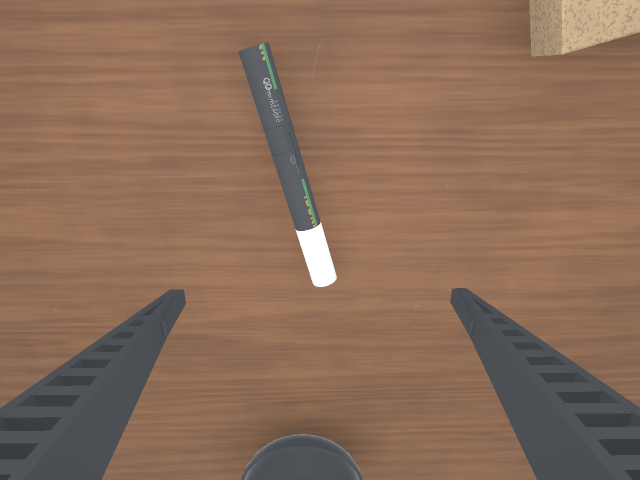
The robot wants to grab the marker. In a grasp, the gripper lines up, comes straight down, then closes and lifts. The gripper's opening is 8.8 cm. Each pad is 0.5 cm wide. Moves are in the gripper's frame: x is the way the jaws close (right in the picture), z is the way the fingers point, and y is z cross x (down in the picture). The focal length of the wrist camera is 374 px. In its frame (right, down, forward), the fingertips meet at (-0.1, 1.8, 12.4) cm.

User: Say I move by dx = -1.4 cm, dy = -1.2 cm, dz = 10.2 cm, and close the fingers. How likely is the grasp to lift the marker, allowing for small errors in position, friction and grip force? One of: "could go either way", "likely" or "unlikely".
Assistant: could go either way
